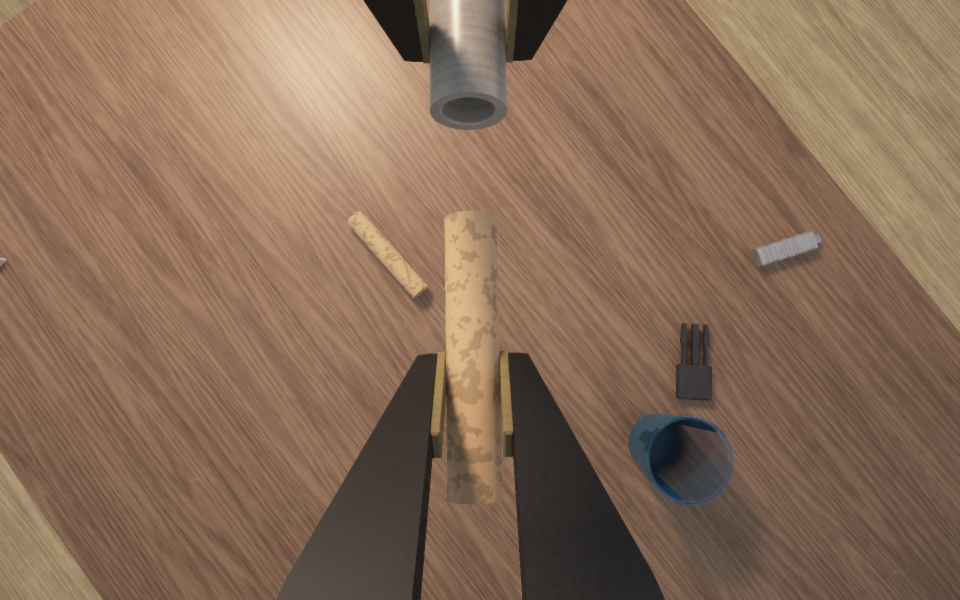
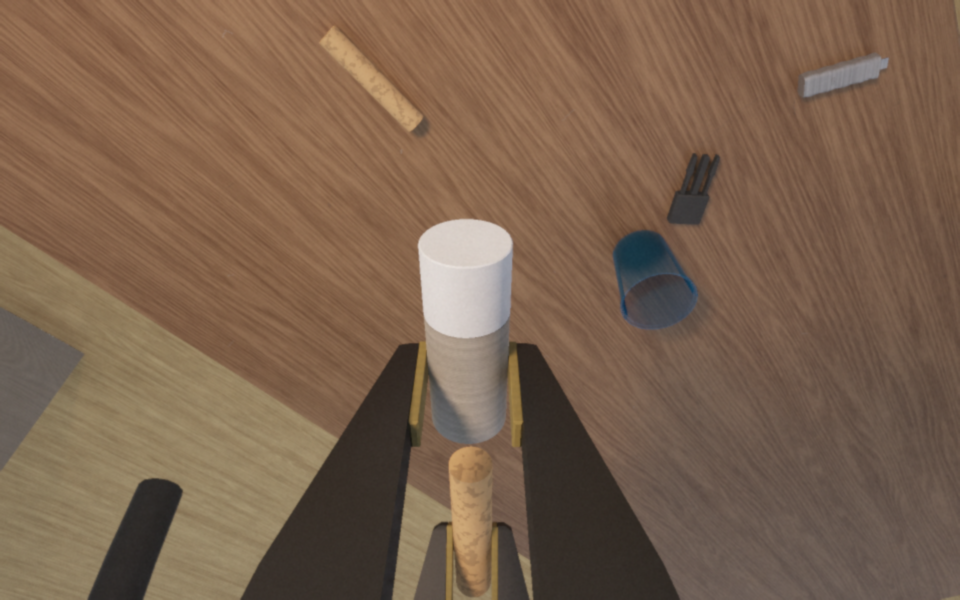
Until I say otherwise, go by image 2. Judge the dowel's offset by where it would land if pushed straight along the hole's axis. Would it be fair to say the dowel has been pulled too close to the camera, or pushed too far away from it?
pushed
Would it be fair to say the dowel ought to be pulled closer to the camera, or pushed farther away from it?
pulled
